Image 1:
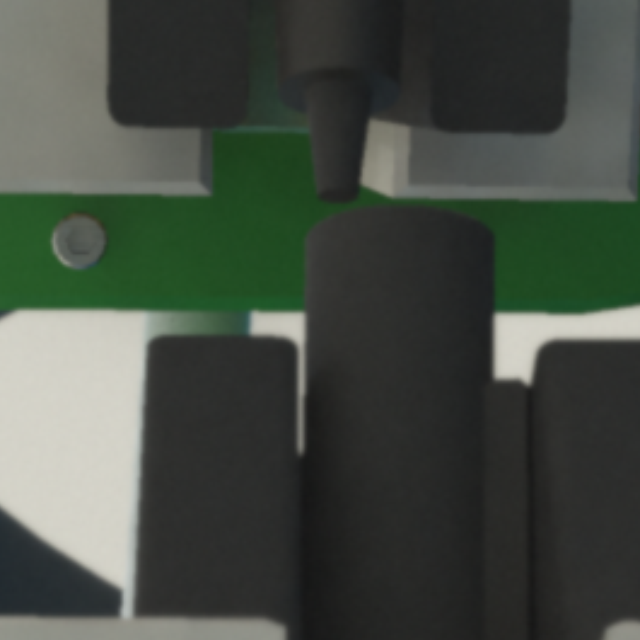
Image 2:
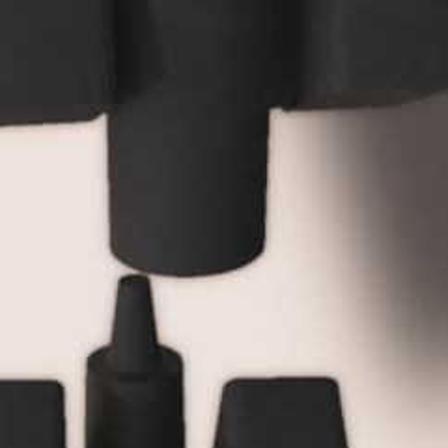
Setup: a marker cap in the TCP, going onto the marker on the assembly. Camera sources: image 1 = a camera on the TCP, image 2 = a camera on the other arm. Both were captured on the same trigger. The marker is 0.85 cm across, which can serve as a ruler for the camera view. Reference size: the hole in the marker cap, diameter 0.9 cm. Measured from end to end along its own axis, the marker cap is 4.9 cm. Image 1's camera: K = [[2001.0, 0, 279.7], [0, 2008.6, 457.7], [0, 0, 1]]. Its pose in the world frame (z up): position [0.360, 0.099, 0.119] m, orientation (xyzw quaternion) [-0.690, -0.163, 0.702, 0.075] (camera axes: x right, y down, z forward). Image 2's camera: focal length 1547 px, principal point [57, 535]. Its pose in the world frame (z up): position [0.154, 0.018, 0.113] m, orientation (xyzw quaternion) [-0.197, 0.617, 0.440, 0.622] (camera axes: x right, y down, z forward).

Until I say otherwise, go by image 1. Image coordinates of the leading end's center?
[400, 236]

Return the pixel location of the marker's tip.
[338, 196]

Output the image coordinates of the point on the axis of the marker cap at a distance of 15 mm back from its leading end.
[398, 476]

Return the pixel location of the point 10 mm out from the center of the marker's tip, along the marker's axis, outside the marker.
[336, 353]

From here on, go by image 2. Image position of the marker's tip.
[134, 279]

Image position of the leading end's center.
[187, 249]

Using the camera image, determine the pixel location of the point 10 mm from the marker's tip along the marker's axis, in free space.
[133, 148]

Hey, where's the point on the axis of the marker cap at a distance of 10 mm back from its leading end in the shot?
[187, 115]

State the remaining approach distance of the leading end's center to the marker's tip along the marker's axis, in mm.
2.4 mm

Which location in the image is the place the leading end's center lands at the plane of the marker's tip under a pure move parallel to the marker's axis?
[186, 278]

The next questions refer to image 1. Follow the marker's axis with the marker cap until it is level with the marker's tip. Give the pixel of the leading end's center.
[400, 200]
